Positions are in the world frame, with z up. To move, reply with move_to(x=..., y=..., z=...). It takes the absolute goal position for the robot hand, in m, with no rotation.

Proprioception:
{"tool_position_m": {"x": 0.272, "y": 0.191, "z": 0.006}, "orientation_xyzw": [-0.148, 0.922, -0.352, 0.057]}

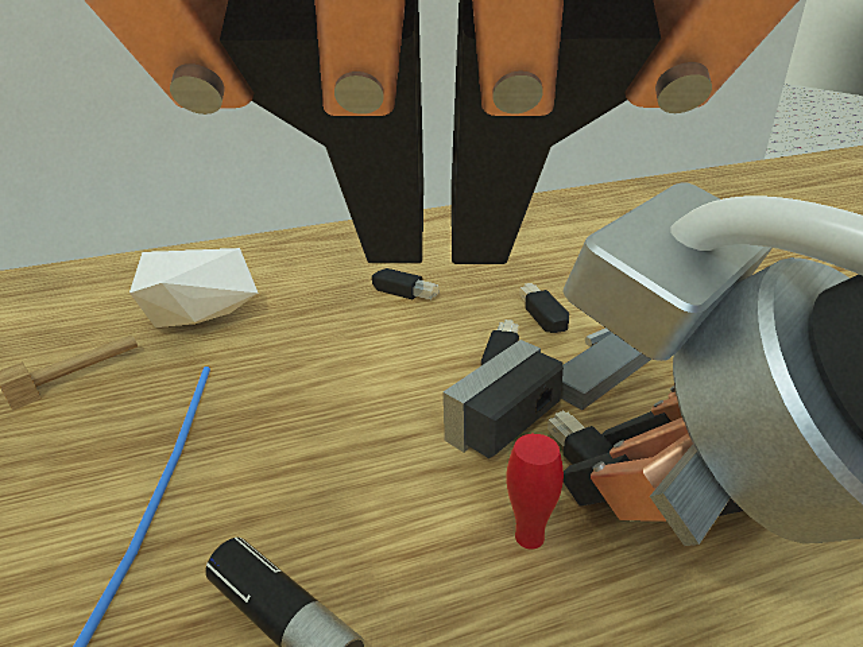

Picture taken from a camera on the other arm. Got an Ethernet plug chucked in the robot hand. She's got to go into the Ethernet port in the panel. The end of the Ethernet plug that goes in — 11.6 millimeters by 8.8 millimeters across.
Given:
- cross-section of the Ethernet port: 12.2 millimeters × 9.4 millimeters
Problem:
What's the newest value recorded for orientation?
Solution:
[-0.148, 0.922, -0.352, 0.057]

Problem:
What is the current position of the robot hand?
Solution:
{"x": 0.272, "y": 0.191, "z": 0.006}

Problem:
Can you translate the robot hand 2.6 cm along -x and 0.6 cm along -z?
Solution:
move_to(x=0.246, y=0.191, z=0.000)
